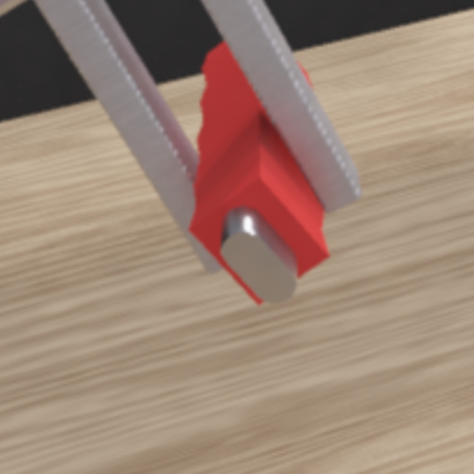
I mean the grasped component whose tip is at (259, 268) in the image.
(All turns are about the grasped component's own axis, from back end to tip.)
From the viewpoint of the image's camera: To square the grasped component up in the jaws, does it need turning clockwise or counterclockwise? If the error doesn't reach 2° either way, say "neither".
clockwise
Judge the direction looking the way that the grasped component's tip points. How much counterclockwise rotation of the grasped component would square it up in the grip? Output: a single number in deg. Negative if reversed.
9
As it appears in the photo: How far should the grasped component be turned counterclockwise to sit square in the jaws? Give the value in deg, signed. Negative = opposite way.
-9
